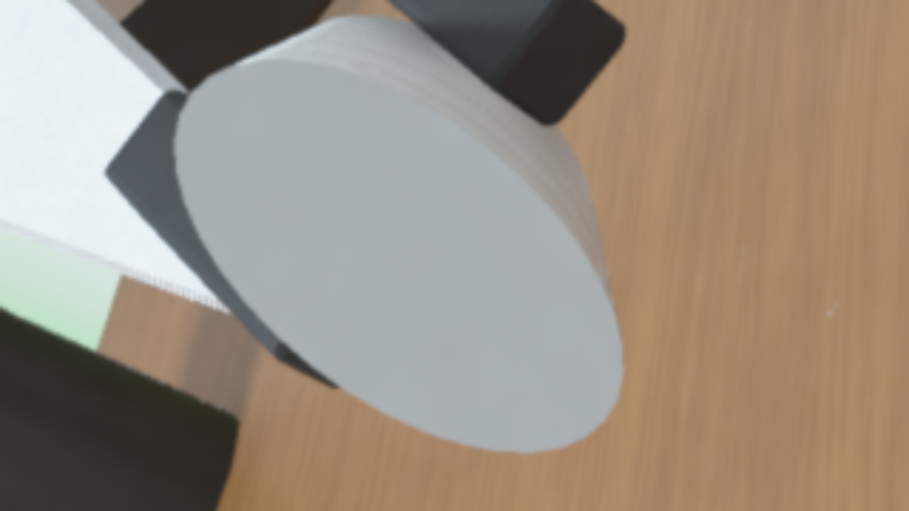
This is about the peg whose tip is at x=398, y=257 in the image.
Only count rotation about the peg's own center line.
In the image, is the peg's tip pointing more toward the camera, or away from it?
toward
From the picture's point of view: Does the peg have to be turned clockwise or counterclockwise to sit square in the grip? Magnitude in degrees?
0°
